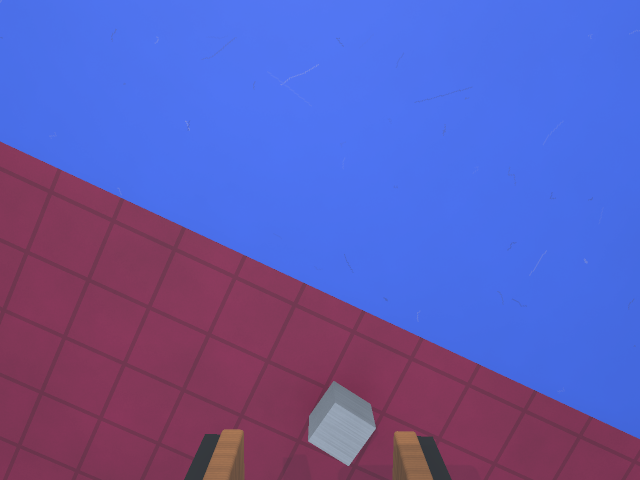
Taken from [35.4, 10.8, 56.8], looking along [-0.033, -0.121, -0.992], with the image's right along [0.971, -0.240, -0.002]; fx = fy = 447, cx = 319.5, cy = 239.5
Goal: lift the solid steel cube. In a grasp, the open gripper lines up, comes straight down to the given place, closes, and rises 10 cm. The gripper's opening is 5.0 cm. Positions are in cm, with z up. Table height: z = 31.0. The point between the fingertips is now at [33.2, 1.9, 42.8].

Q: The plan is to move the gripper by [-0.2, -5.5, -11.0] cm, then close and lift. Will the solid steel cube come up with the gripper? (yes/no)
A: yes
